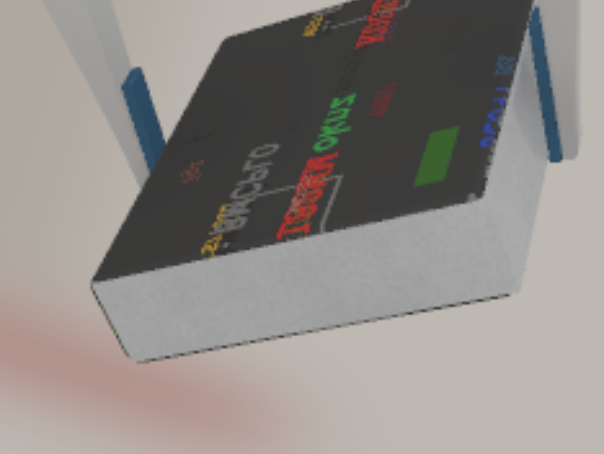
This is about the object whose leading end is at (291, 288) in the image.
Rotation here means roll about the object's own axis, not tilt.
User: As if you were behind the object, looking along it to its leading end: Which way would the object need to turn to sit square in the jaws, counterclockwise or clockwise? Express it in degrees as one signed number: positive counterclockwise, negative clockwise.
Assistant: 7

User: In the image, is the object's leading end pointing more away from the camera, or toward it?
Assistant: Toward
